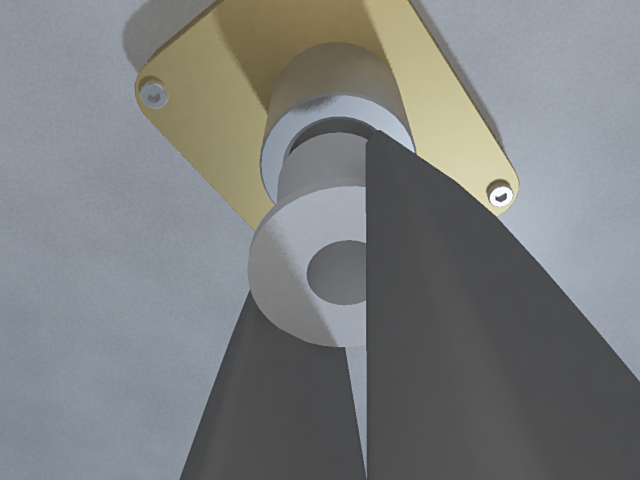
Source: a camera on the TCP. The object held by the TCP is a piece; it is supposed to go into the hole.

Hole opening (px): [338, 168]
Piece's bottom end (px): [336, 187]
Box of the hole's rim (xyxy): [287, 121, 389, 212]
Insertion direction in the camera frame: [0.01, -0.56, 0.83]
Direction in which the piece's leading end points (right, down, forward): [-0.03, -0.55, 0.84]
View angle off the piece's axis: 29°
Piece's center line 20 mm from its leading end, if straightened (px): [339, 272]
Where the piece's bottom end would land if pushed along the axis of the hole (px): [334, 137]
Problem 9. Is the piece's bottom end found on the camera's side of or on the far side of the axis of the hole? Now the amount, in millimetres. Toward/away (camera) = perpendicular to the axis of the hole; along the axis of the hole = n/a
Camera's side, 6 mm
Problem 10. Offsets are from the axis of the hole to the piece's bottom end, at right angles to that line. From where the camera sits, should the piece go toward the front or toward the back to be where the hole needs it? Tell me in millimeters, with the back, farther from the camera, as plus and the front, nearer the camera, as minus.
+6 mm
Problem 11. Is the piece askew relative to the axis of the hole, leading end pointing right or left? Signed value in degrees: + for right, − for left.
-2
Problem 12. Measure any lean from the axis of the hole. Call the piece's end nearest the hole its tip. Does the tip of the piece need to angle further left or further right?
Further right
